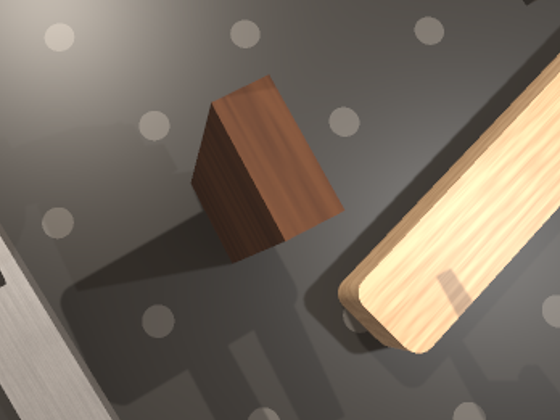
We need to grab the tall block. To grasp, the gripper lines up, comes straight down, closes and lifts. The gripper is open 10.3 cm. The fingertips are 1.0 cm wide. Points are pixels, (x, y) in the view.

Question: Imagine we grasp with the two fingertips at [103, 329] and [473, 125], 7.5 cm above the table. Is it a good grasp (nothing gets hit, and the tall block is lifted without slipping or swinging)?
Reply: Yes
